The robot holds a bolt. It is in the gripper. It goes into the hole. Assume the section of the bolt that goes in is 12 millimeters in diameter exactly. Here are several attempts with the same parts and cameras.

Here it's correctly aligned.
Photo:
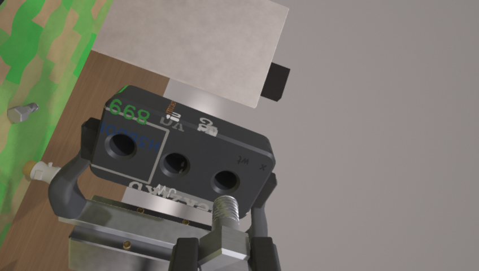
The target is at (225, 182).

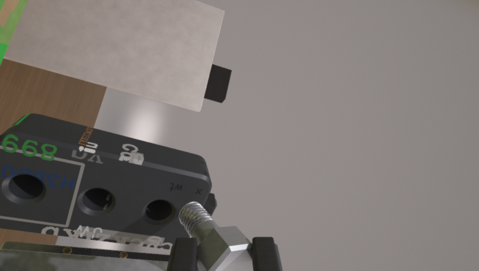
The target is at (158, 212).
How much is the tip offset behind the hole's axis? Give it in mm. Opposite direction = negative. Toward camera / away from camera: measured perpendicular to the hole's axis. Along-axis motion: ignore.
-4.4
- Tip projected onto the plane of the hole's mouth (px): (188, 201)
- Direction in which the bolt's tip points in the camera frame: [-0.55, -0.34, 0.76]

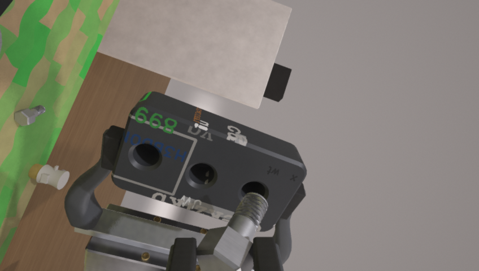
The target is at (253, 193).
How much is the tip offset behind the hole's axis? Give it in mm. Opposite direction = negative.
-4.6
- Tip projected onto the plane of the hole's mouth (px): (253, 185)
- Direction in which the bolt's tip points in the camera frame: [0.45, -0.50, 0.74]

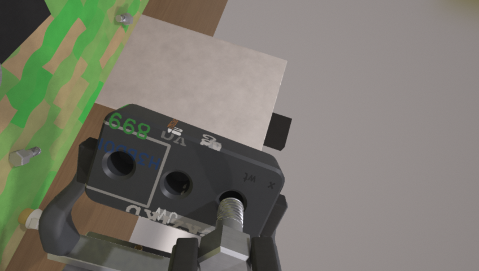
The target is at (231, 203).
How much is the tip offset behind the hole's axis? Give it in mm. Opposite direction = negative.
0.0
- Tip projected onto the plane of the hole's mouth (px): (231, 203)
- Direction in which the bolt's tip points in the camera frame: [0.06, -0.38, 0.92]

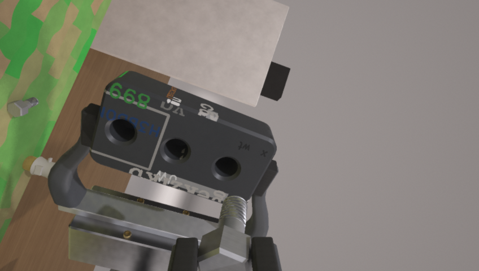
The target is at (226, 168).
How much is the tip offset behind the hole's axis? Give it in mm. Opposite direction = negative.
7.1
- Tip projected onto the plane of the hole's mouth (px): (233, 179)
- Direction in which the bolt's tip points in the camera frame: [0.13, -0.42, 0.90]

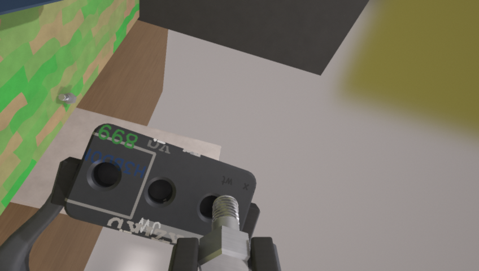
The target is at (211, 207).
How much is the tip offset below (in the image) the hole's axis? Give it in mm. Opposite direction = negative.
-4.5
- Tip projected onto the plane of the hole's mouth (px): (218, 198)
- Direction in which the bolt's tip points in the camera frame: [-0.02, -0.43, 0.90]

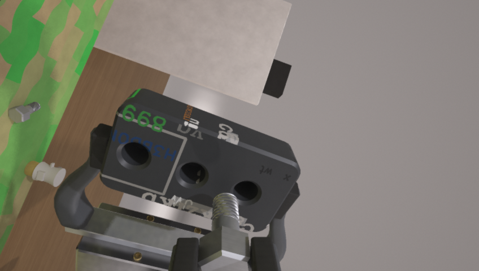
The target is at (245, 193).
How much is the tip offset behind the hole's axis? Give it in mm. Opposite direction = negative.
-0.7
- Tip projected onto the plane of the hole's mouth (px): (225, 193)
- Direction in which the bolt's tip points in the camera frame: [-0.02, -0.48, 0.88]

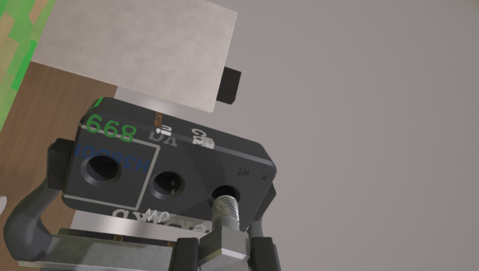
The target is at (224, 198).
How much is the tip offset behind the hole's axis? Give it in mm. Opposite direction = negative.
1.7
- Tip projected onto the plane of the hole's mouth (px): (224, 201)
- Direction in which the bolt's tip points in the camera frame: [-0.02, -0.43, 0.90]
